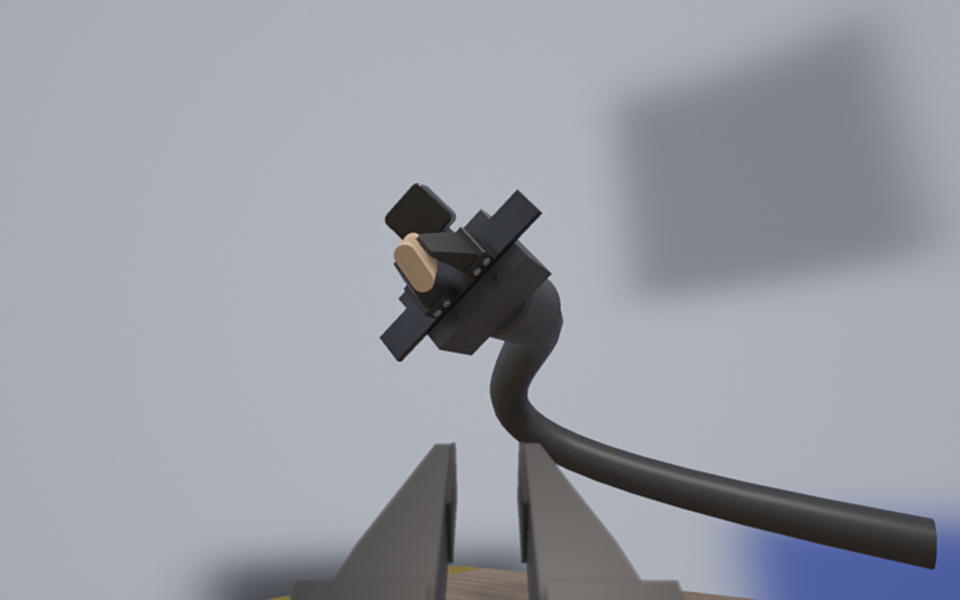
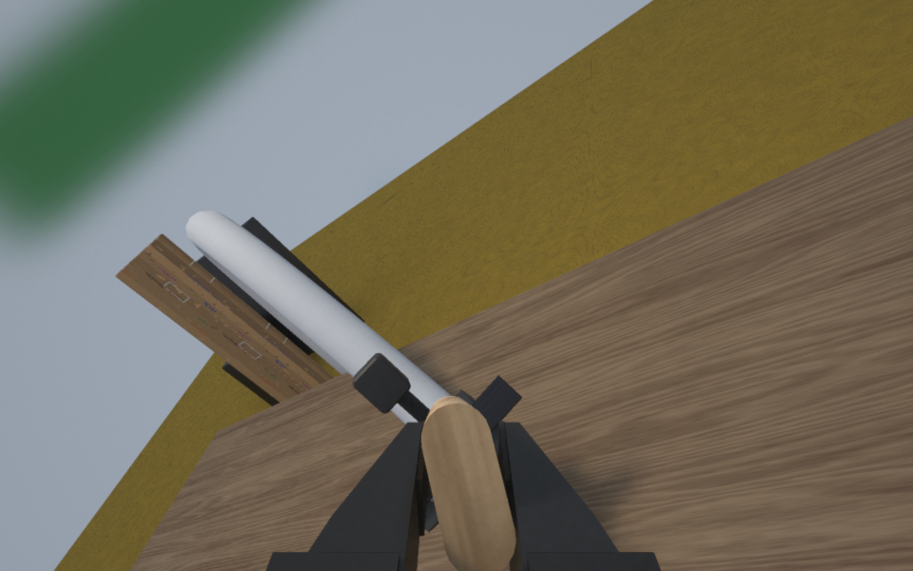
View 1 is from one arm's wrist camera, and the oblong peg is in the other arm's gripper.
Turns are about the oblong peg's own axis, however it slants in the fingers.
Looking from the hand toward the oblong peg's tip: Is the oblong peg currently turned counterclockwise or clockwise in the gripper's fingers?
Counterclockwise

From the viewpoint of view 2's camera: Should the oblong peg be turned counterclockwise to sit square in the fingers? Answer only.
No

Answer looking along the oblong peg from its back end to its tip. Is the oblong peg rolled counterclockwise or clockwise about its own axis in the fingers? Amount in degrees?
13.9° counterclockwise

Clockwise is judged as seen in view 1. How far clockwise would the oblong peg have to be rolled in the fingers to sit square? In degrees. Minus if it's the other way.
-13.9
